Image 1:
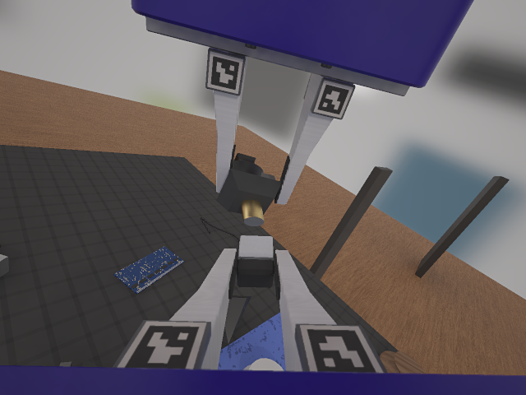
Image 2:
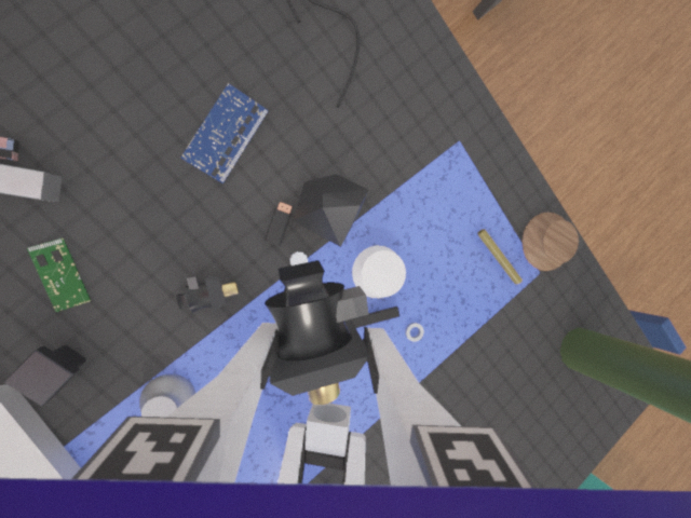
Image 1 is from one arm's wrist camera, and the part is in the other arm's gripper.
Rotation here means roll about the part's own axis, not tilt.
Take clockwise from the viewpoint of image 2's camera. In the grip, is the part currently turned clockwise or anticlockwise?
anticlockwise
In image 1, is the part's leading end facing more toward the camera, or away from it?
toward
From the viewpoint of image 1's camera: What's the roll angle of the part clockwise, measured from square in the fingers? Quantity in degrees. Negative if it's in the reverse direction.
+13
